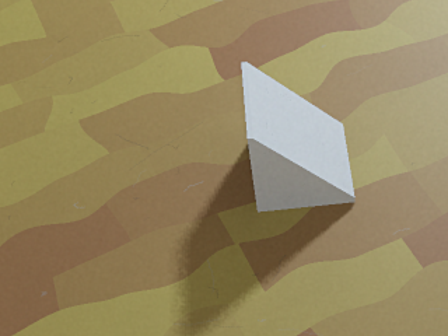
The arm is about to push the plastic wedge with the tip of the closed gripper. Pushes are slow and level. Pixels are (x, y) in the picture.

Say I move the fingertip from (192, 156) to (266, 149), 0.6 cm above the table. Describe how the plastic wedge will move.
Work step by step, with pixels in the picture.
In the picture, it goes mostly right.
The center of mass is at (285, 145). Projected to the push's height, it's at (287, 161).
The push's line passes above the center of mass.
Pushing right, above the center of mass, turns it clockwise.
Answer: It slides, and turns clockwise by about 30° (seen from above).
